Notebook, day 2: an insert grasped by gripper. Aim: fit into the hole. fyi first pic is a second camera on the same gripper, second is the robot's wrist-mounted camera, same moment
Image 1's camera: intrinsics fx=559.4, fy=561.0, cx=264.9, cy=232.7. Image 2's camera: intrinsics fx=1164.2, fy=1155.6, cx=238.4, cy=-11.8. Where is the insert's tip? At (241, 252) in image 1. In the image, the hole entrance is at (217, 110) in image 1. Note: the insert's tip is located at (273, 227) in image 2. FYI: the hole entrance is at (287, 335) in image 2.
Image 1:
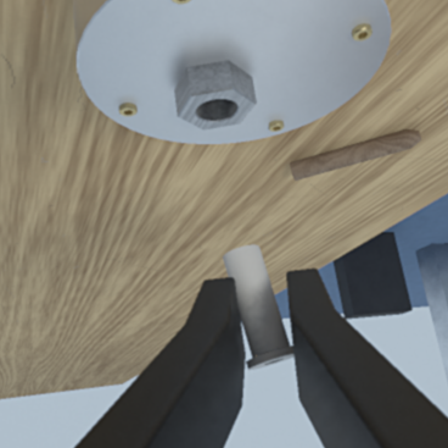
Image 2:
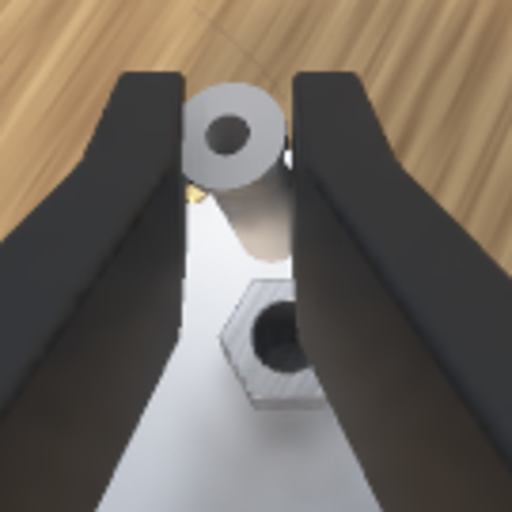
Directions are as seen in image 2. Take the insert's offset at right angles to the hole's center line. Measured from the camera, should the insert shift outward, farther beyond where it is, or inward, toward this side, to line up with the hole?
Inward
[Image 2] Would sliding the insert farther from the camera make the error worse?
Yes
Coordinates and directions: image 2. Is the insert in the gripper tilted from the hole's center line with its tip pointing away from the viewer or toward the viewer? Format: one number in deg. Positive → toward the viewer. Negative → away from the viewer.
1
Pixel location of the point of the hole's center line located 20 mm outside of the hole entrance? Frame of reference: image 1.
(226, 176)
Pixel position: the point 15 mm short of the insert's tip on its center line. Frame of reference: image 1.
(257, 306)
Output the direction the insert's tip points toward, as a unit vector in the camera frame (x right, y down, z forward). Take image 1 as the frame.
[-0.29, -0.91, 0.30]
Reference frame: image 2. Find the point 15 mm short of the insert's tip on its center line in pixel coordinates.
(251, 183)
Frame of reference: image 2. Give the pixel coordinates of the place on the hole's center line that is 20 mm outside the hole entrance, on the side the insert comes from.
(283, 297)
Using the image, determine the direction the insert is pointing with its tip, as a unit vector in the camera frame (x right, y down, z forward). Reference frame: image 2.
[0.21, 0.53, 0.82]
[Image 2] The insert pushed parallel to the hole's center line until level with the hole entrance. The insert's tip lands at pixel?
(283, 317)
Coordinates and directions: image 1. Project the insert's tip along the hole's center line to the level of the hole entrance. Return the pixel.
(220, 115)
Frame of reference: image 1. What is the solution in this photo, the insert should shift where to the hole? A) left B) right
A
